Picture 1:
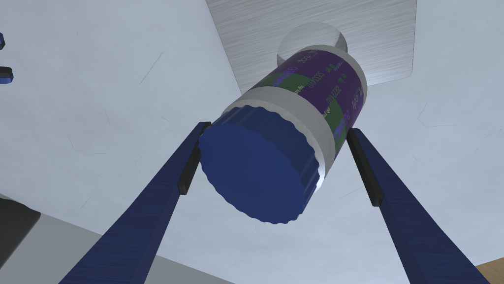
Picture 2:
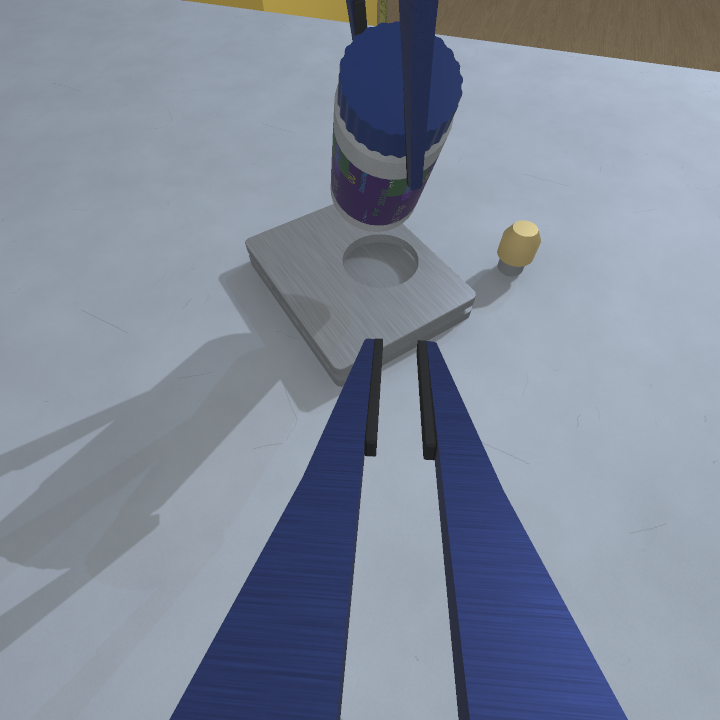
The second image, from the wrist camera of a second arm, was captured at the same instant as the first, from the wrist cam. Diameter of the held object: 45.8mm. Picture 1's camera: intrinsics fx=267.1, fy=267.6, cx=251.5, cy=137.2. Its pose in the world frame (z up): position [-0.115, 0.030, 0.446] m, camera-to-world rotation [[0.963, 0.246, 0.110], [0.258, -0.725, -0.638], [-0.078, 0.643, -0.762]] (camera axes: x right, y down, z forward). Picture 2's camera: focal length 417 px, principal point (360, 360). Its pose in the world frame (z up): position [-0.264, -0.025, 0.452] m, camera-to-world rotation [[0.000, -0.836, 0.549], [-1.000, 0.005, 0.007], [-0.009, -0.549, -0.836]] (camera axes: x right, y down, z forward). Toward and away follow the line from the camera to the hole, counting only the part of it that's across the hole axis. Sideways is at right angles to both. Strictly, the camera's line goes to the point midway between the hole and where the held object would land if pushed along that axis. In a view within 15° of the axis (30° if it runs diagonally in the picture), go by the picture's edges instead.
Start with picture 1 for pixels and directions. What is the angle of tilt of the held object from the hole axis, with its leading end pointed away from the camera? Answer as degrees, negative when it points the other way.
11

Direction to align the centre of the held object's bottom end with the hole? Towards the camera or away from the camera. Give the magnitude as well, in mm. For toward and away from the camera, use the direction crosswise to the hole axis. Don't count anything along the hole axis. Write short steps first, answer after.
Picture 1: leading end at (322, 87), hole at (311, 58)
Picture 2: leading end at (374, 191), hole at (380, 259)
Let g be the gap along the axis, d the offset away from picture 1's camera, and s the offset to the right in picture 1
s ≈ 2.4 mm
In picture 1 it looks 16.0 mm out along the axis: 0.42 g + 0.91 d - 0.01 s = 16.0
In picture 2 it looks 34.5 mm out along the axis: 0.73 g + 0.43 d + 0.53 s = 34.5
Solving: g = 48.3 mm, d = -4.7 mm
So: 4.7 mm away

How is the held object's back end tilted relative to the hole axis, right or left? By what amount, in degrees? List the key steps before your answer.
Leading end at (322, 87)
50 mm back along its center line: (280, 137)
If it were straight, that would be at (338, 151)
The difference has a component of 53.3 px left
At about 2.55 px/mm, that's 53.3 / 2.55 = 20.9 mm
Its back end leans asin(20.9 / 50) = 25° that way, so its leading end points right
So: 25 degrees left

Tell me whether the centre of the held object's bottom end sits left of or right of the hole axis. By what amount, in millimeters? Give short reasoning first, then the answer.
Leading end at (322, 87), hole at (311, 58)
Gap along the axis ≈ 48.1 mm
Pushed straight in, it lands at (313, 51)
Its miss has a component of 3.6 px right
Scale that way ≈ 1.55 px/mm
Offset = 3.6 / 1.55 = 2.3 mm
So: 2.3 mm right
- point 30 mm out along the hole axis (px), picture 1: (316, 79)
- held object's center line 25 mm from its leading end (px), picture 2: (380, 164)
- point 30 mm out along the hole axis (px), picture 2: (382, 219)
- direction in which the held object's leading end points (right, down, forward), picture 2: [-0.09, 0.12, 0.99]
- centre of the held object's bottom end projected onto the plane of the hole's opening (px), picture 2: (372, 260)
